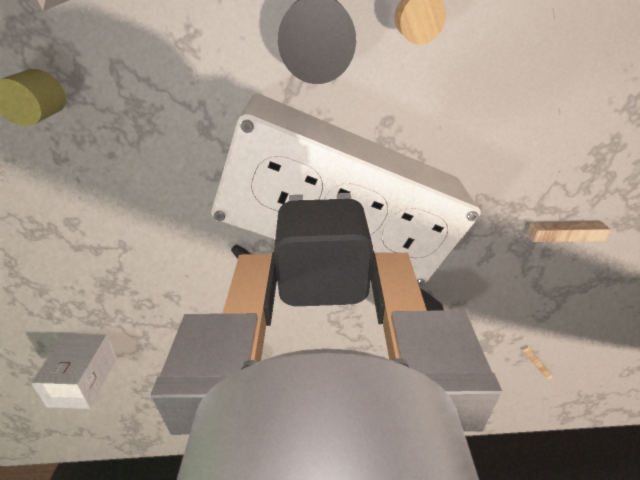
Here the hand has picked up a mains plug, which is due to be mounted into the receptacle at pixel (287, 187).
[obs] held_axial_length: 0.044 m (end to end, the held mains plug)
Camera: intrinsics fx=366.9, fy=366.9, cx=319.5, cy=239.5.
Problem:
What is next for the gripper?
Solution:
Twist the mains plug 24 deg clockwise, as seen from its tail end. Shift the mains plug 18 mm left and 8 mm to the far side. Then slide it straight in.
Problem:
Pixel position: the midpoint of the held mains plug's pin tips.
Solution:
(320, 214)
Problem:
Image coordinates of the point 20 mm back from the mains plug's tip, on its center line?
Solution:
(321, 239)
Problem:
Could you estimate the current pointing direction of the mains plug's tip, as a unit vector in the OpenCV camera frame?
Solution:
[-0.03, -0.60, 0.80]
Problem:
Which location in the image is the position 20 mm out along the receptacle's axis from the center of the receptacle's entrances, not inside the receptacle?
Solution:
(284, 205)
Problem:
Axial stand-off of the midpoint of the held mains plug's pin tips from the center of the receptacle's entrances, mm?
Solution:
39 mm
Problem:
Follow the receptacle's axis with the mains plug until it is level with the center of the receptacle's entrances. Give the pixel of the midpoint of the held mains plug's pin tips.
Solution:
(320, 178)
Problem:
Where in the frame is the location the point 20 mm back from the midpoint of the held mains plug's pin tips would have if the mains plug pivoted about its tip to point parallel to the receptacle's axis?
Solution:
(320, 238)
